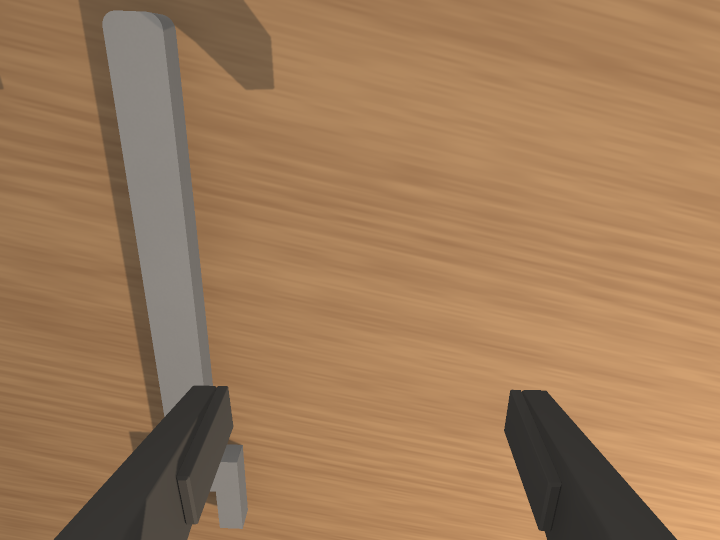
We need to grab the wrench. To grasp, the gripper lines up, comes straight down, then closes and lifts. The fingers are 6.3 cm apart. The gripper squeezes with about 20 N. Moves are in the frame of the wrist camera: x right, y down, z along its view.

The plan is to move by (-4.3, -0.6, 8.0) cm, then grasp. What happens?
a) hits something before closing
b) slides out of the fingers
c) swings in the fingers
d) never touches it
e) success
a
